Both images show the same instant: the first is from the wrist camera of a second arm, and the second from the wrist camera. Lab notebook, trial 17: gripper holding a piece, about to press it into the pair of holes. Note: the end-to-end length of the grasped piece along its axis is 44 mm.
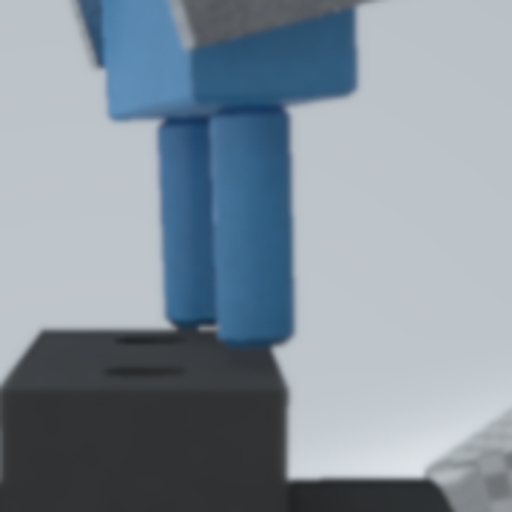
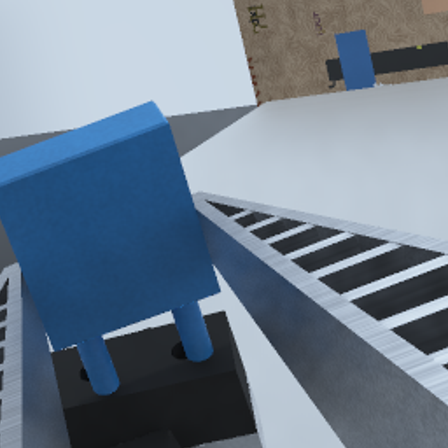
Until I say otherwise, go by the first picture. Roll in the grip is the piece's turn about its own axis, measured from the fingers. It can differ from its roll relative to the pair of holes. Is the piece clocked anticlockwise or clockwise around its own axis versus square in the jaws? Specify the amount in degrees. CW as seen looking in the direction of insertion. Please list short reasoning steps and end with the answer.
Across its leading end, its midline runs from (191, 337) to (259, 332)
Square in the fingers, that would run from (191, 337) to (259, 332)
So it's rolled about 0°
=> 0°

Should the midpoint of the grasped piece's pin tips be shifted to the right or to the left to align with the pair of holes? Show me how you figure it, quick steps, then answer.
Leading end at (225, 335), pair of holes at (148, 354)
Gap along the axis ≈ 0.9 mm
Pushed straight in, it lands at (225, 349)
Its miss has a component of 77.4 px to the right
Scale that way ≈ 16.38 px/mm
Offset = 77.4 / 16.38 = 4.7 mm
=> left

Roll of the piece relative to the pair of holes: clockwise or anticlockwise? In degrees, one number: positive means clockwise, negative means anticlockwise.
-12

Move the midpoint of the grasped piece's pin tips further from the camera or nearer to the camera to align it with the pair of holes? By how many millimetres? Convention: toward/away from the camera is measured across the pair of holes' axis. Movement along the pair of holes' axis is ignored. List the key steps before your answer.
The first picture: leading end at (225, 335), pair of holes at (148, 354)
The second picture: leading end at (153, 371), pair of holes at (138, 360)
Let g be the gap along the axis, d the offset away from the first picture's camera, and s the offset to the right in the first picture
s ≈ 4.7 mm
In the first picture it looks 1.2 mm out along the axis: 0.99 g + 0.11 d = 1.2
In the second picture it looks 1.7 mm across the axis (right is positive): 0.98 d - 0.2 s = 1.7
Solving: g = 0.9 mm, d = 2.7 mm
=> nearer, 2.7 mm

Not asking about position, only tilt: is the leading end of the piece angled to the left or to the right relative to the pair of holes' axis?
right
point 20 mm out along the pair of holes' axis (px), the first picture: (147, 6)
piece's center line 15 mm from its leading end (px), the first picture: (217, 81)
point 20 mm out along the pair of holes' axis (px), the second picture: (101, 269)
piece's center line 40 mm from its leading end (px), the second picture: (81, 168)
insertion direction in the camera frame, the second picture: [0.37, 0.81, 0.46]
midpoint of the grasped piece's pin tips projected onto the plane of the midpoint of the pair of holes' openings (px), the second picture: (155, 375)

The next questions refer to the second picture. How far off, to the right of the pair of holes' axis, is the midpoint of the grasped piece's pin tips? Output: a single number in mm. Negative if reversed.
1.7

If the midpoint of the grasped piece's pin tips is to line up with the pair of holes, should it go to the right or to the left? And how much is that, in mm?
left, 1.7 mm
